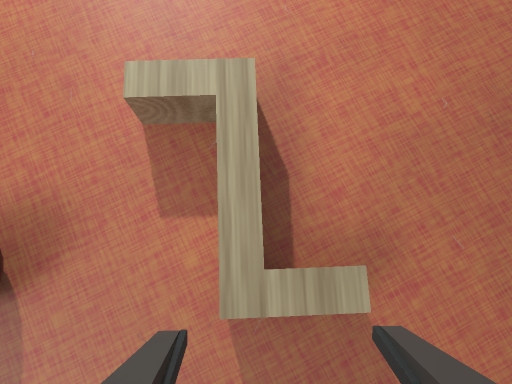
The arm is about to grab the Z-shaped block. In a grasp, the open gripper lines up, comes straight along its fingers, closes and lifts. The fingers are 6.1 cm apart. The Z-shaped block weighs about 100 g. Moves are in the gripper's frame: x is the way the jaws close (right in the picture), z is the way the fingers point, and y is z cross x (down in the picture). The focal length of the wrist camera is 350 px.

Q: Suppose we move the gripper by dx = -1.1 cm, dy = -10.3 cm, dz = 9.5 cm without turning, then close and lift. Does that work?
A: No

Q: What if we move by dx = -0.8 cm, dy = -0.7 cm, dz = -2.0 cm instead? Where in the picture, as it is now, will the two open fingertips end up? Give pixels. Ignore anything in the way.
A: [144, 352] and [368, 347]

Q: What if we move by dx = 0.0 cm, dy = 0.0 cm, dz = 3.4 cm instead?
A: [201, 293] and [344, 291]

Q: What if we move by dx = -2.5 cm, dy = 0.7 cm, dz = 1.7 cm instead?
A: [131, 331] and [291, 327]

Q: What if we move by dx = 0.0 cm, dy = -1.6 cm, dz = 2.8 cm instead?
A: [198, 260] and [348, 257]

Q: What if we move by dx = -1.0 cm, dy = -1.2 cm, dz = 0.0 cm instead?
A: [156, 303] and [343, 299]

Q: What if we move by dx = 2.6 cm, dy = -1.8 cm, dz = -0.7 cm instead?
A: [266, 289] and [464, 285]
